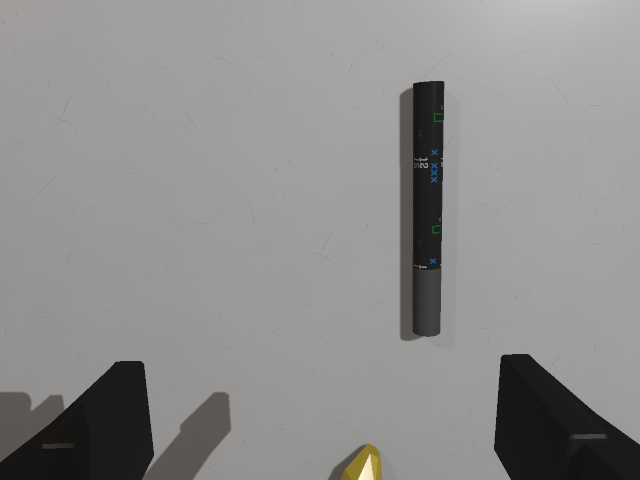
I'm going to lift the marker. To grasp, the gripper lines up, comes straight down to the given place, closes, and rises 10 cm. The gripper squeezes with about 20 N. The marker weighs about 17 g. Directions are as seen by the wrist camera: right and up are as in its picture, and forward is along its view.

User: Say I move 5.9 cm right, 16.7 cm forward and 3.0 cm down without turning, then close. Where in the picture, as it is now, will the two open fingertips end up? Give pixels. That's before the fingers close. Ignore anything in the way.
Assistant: (352, 357) and (488, 354)

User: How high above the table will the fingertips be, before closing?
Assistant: 0.8 cm

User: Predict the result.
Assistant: The fingers miss it, and close on air.
